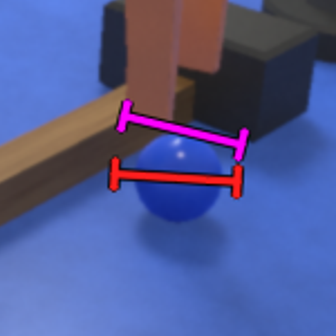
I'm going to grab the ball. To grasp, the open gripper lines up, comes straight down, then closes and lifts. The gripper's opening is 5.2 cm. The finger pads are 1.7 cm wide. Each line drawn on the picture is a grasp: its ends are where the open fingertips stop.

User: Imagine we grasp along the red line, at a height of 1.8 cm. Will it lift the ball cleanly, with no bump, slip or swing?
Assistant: Yes.
